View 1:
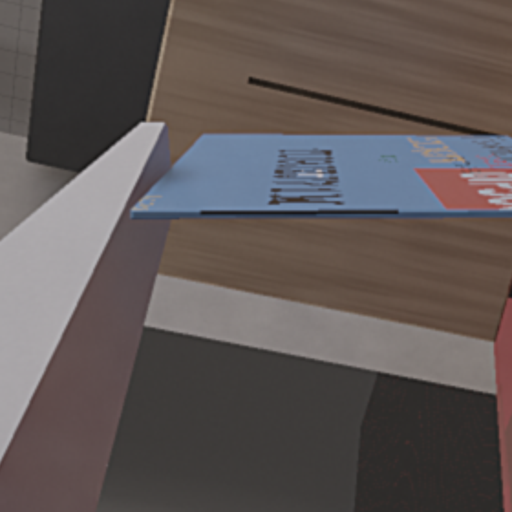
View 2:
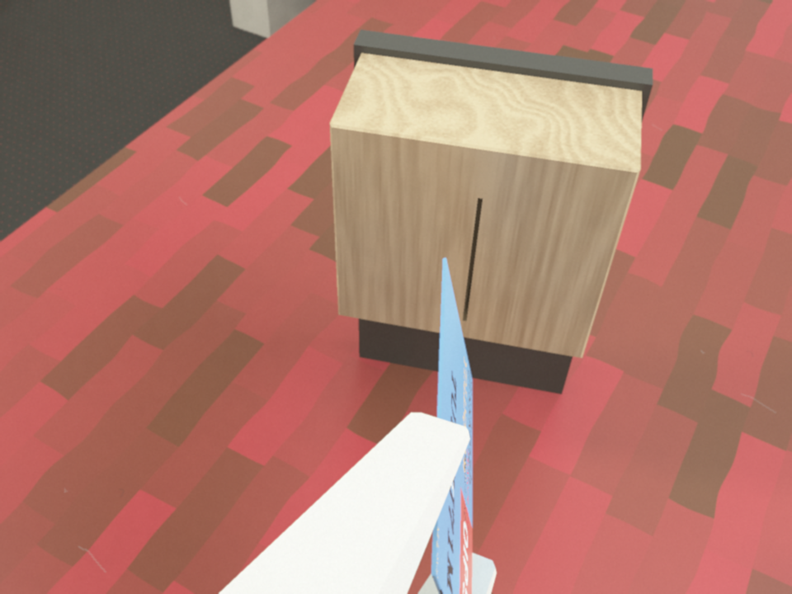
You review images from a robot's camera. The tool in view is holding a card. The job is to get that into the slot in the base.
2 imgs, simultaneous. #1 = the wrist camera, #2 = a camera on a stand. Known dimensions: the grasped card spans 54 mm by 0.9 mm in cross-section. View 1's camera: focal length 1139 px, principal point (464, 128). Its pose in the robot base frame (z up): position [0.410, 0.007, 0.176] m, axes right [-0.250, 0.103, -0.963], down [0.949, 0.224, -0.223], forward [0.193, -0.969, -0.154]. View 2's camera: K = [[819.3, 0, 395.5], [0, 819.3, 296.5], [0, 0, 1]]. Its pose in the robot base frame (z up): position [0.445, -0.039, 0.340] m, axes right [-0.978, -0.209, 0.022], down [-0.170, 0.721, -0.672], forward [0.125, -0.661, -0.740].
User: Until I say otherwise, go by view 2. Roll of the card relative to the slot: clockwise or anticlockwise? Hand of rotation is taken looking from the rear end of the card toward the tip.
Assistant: Anticlockwise
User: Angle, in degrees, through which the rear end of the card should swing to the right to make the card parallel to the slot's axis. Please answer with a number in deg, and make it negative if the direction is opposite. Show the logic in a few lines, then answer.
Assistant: Tip at (458, 323)
50 mm back along its center line: (456, 479)
If it were straight, that would be at (426, 475)
The difference has a component of 30.0 px to the right
At about 4.11 px/mm, that's 30.0 / 4.11 = 7.3 mm
Its rear end leans asin(7.3 / 50) = 8° that way, so its tip points to the left
=> -8
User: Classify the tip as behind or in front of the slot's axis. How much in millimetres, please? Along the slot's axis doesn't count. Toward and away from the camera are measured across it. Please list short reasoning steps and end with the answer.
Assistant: View 2: tip at (458, 323), slot at (471, 264)
View 1: tip at (358, 137), slot at (380, 110)
Let g be the gap along the axis, d the offset away from view 2's camera, and s the offset to the right in view 2
s ≈ -0.1 mm
In view 2 it looks 17.3 mm out along the axis: 0.71 g + 0.71 d = 17.3
In view 1 it looks -4.6 mm across the axis (right is positive): 0.9 d + 0.43 s = -4.6
Solving: g = 29.4 mm, d = -5.1 mm
=> 5.1 mm in front
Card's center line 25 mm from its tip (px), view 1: (366, 152)
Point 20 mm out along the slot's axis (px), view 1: (384, 133)
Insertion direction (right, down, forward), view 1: [-0.10, -0.22, 0.97]
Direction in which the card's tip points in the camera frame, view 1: [-0.14, -0.08, 0.99]
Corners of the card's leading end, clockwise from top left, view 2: (443, 261), (447, 260), (471, 377), (468, 377)
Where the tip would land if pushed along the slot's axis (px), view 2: (474, 253)
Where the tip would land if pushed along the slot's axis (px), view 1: (356, 103)
